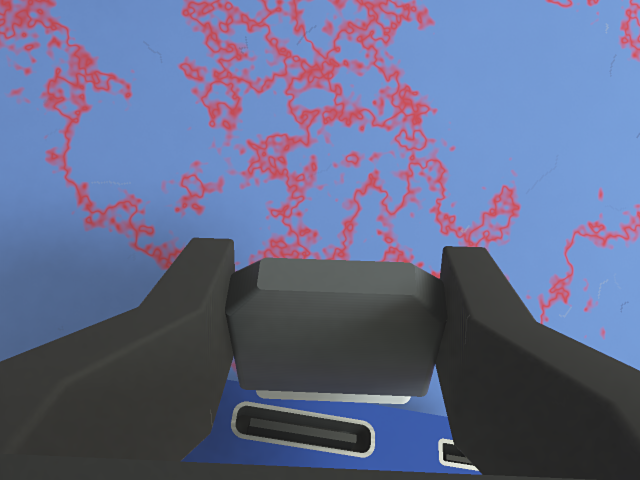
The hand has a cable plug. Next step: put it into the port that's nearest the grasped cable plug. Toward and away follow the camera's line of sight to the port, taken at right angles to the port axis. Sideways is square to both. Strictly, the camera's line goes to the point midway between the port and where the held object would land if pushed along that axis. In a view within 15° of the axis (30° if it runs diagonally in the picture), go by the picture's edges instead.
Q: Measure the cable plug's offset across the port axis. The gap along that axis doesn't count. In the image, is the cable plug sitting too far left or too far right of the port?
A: Right
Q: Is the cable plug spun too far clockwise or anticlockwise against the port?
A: anticlockwise
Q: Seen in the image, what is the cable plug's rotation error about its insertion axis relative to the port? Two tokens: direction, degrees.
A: anticlockwise 2
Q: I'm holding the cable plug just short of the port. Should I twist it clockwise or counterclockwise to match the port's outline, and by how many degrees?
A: Clockwise, 2 degrees.
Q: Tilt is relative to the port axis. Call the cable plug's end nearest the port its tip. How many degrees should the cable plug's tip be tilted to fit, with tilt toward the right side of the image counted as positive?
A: -13°
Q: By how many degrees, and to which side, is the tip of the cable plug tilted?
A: 13° to the right
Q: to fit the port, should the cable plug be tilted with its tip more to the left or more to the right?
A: left
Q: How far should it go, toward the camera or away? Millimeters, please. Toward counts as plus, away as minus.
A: +1.8 mm
